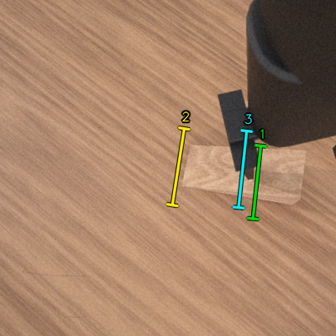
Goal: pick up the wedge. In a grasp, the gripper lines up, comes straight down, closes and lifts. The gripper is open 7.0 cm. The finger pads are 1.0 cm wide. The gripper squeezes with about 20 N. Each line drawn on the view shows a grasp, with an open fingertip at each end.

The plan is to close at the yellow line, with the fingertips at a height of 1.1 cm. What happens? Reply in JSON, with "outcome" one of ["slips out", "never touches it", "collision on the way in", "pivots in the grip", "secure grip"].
{"outcome": "never touches it"}
